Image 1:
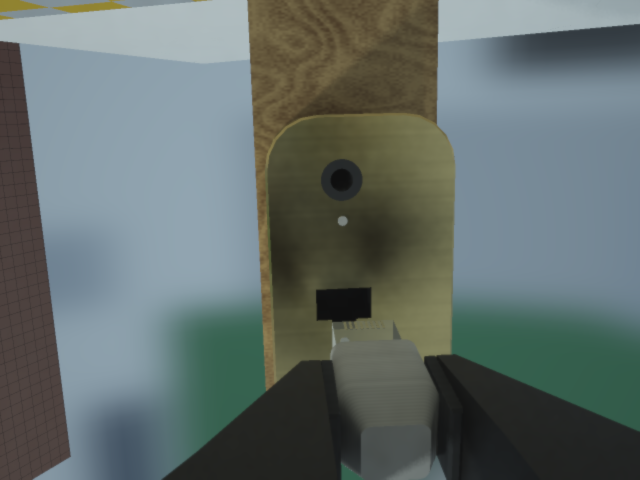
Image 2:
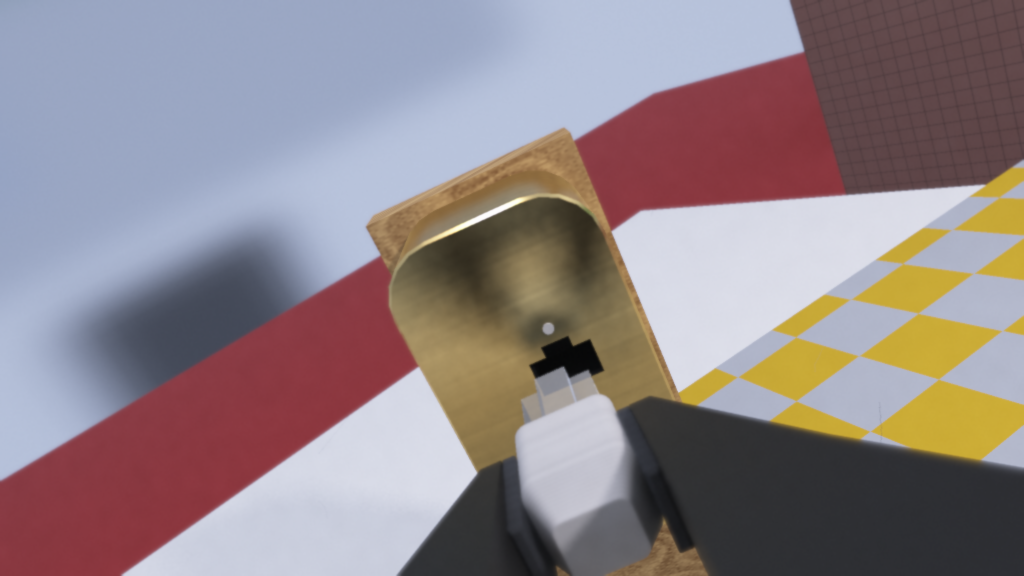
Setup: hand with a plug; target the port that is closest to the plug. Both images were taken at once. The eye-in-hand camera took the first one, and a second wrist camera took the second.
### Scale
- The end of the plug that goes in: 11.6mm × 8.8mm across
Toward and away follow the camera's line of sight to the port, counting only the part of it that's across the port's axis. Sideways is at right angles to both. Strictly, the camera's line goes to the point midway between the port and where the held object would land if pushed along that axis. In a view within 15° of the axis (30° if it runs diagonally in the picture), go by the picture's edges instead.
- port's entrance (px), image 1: [344, 304]
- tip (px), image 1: [362, 336]
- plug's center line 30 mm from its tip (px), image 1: [387, 425]
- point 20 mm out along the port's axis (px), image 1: [356, 337]
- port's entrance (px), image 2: [566, 367]
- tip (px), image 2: [562, 401]
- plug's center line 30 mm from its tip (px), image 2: [592, 507]
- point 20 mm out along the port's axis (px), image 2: [582, 423]
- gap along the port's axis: 15 mm
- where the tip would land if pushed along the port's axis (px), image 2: [553, 363]
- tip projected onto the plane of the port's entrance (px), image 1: [352, 311]

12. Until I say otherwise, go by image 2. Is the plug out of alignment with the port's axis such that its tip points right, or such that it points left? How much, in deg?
left, 1°

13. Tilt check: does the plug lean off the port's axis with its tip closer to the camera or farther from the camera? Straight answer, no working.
farther

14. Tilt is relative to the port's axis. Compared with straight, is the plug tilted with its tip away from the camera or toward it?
It's tilted with its tip away from the camera.

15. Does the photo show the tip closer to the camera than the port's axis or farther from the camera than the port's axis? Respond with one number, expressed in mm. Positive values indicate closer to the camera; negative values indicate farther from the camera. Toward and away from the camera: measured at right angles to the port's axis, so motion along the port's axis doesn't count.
2

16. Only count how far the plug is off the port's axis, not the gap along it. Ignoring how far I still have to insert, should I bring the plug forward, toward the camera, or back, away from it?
I should bring it back.

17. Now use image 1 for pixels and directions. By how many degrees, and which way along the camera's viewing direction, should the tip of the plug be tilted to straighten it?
2° away from the camera

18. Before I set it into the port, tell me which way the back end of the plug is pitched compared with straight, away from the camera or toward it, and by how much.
Away from the camera by 2°
